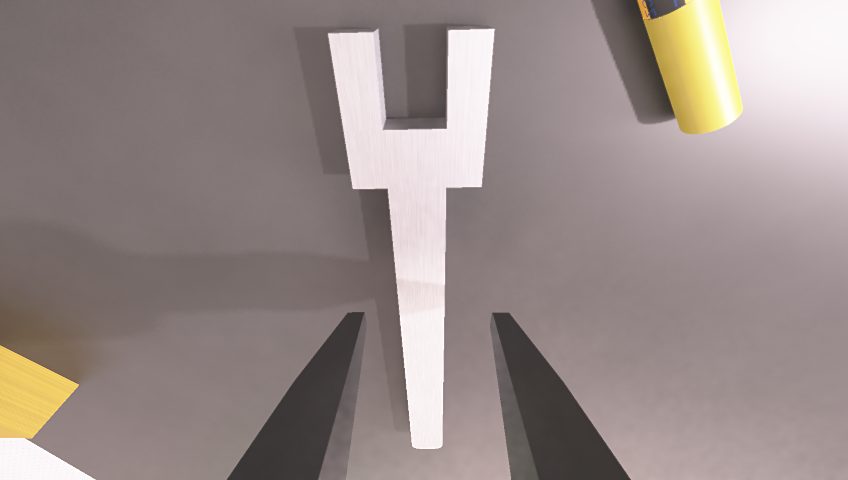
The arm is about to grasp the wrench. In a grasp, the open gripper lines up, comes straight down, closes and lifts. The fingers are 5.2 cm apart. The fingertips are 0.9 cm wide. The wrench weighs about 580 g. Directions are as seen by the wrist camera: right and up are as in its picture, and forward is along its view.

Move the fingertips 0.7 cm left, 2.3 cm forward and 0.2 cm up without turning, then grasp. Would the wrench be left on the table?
No
